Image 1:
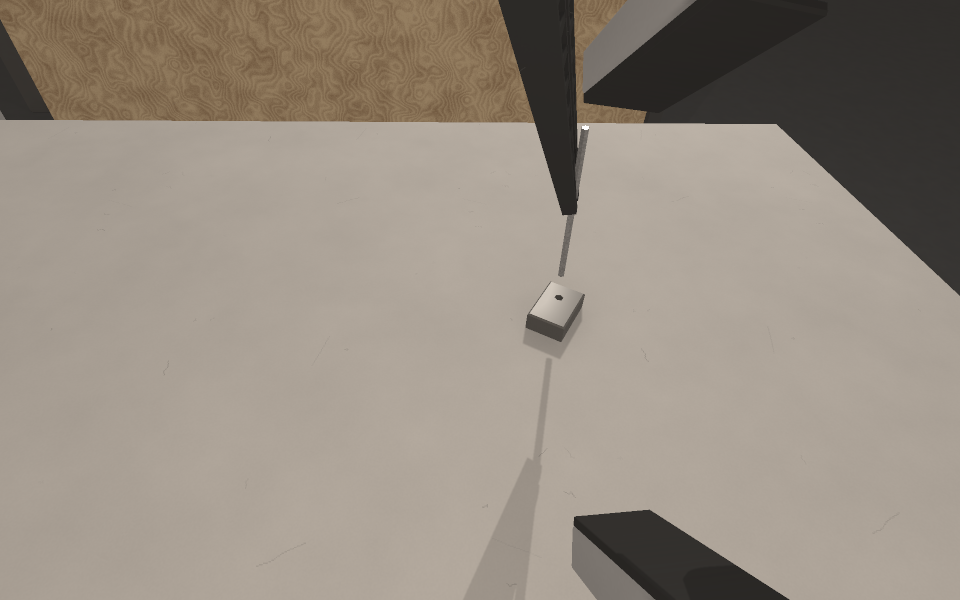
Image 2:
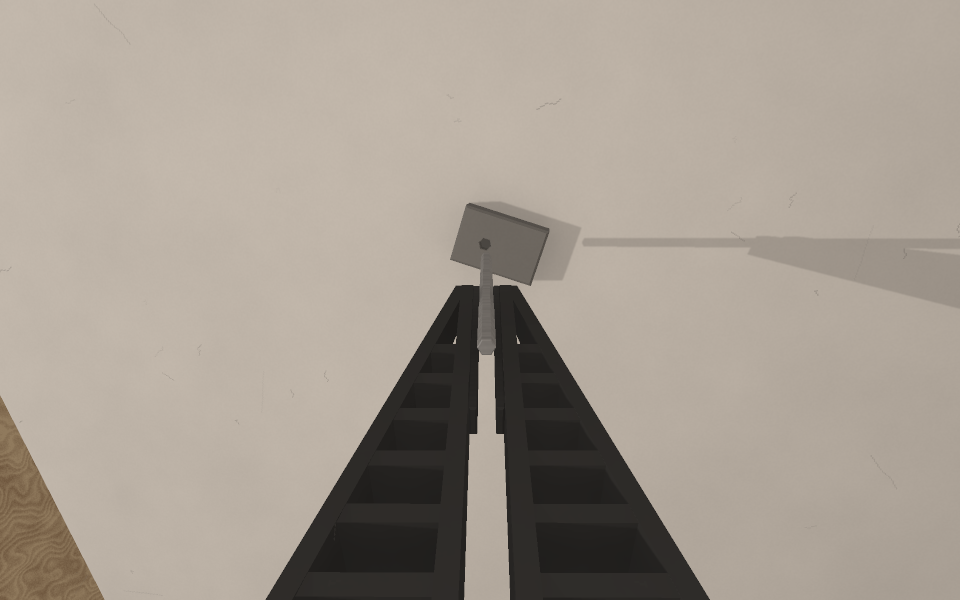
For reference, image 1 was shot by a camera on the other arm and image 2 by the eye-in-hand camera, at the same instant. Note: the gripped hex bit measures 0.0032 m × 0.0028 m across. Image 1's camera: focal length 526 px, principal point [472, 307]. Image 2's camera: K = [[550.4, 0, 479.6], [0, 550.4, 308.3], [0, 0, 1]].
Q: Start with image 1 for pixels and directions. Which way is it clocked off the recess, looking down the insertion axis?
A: Counterclockwise

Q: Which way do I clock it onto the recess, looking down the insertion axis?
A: Clockwise

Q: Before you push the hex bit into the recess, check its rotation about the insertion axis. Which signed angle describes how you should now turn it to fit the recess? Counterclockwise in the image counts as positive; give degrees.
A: -17°

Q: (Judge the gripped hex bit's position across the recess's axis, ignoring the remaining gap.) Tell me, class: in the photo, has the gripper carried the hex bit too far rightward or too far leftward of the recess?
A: It has carried it too far leftward.

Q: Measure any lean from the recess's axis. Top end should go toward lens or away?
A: away

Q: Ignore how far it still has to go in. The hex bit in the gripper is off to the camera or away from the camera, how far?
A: To the camera, 2.1 mm.

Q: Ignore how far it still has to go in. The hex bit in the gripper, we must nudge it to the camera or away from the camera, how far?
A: Away from the camera, 2.1 mm.

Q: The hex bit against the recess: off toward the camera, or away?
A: toward the camera
